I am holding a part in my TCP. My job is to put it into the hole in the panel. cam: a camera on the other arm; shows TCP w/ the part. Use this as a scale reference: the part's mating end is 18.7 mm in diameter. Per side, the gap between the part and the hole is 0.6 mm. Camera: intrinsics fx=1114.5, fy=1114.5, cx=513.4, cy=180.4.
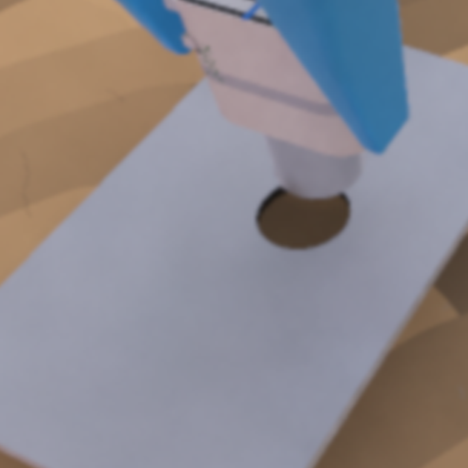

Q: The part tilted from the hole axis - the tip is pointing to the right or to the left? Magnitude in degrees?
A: 2° right
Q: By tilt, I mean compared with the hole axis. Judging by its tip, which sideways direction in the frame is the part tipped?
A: Right
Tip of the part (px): (321,166)
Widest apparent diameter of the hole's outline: 96 px
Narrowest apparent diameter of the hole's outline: 69 px
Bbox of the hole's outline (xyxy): [256, 178, 350, 249]
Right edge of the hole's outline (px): (350,204)
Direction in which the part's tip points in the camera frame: [0.04, 0.68, 0.73]
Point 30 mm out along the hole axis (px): (282,110)
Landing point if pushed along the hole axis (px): (327,203)
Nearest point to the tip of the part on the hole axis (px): (296,176)
